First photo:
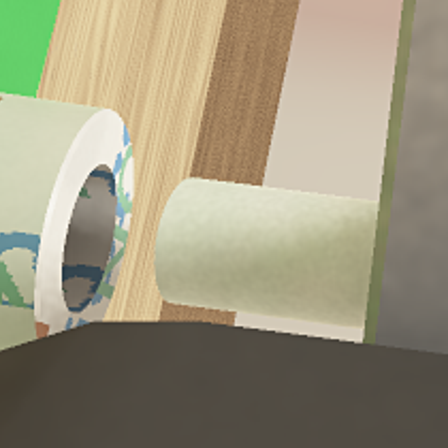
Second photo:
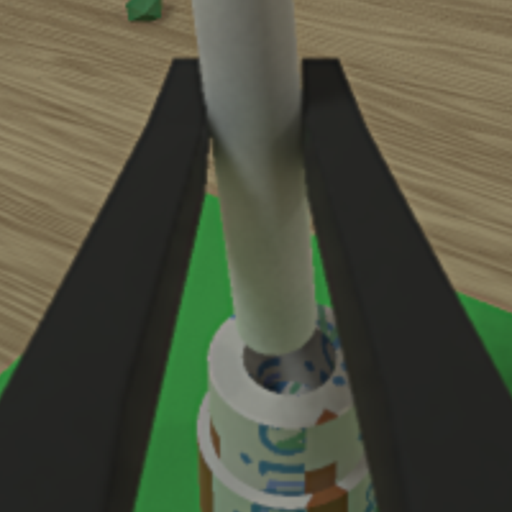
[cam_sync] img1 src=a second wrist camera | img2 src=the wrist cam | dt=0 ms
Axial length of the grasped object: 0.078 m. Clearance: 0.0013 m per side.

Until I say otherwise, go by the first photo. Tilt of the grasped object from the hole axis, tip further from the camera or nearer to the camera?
Further
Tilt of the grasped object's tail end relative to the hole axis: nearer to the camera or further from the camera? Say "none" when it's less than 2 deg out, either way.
Nearer
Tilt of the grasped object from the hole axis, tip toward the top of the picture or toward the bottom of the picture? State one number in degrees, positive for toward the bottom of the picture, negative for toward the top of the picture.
0.7
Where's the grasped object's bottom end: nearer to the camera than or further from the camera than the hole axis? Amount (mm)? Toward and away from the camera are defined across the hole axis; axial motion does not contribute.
Nearer, 2.8 mm
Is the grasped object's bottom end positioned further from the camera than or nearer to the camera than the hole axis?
Nearer
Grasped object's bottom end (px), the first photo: (183, 240)
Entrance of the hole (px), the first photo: (90, 238)
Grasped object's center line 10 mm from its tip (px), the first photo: (281, 253)
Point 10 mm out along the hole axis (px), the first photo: (192, 253)
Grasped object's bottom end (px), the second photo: (276, 319)
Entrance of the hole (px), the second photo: (289, 356)
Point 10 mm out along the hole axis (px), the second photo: (290, 306)
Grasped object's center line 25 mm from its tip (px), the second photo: (263, 201)
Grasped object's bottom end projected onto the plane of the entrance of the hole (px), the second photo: (275, 367)
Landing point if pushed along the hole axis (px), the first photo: (83, 225)
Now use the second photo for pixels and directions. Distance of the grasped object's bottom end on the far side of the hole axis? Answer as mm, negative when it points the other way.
-2.2
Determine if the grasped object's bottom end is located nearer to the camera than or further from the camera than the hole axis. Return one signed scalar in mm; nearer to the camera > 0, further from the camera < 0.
2.2
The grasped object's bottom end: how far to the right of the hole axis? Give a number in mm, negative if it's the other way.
-2.1
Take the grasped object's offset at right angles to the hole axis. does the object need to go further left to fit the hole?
no
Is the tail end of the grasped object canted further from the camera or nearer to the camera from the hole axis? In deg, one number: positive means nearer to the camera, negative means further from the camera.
8.5
